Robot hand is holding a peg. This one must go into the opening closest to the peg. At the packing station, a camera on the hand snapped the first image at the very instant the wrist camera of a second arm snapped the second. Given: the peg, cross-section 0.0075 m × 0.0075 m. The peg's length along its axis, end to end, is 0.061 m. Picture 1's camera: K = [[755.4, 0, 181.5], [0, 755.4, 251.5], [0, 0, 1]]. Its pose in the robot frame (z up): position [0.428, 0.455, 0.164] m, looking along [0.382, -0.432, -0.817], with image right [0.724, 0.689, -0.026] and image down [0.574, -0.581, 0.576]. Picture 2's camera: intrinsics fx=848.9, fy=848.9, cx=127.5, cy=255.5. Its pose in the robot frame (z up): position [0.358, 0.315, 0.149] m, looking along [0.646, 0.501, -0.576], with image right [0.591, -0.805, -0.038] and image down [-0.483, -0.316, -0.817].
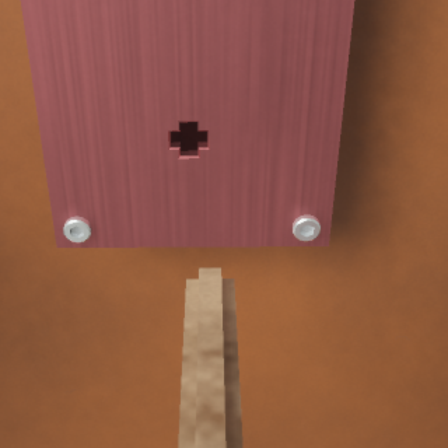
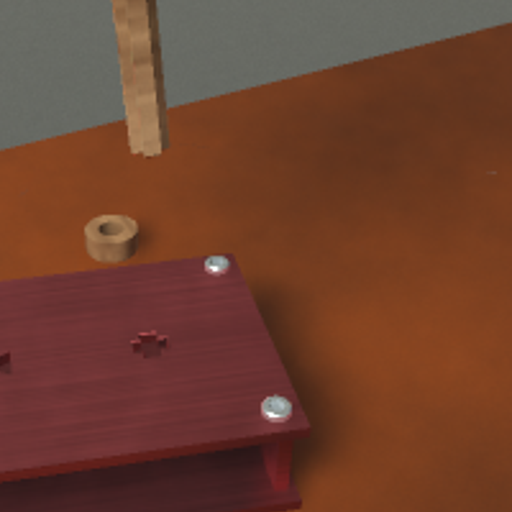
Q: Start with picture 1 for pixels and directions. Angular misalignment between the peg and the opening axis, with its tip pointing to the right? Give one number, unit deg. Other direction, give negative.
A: 0
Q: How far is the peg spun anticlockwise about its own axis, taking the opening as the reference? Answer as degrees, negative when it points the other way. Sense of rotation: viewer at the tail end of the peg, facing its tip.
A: 0
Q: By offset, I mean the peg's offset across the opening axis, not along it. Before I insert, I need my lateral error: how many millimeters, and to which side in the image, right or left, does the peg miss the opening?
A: 4.3 mm, right
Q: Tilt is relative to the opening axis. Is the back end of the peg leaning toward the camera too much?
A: Yes
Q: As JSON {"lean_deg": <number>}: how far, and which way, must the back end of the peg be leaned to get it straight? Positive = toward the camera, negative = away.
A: {"lean_deg": -4}
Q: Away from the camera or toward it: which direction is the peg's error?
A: Away from the camera.
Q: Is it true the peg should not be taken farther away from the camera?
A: Yes
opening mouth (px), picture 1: (188, 140)
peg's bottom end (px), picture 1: (210, 286)
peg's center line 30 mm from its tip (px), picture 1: (210, 420)
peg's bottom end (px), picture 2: (150, 148)
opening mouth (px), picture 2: (150, 344)
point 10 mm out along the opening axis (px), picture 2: (149, 310)
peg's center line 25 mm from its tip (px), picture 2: (136, 27)
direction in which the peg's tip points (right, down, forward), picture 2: [0.11, 0.80, 0.58]
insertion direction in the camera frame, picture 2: [0.04, 0.82, 0.58]
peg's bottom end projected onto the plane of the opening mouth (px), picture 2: (154, 331)
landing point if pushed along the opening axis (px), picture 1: (209, 147)
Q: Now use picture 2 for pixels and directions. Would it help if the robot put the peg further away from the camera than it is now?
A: No
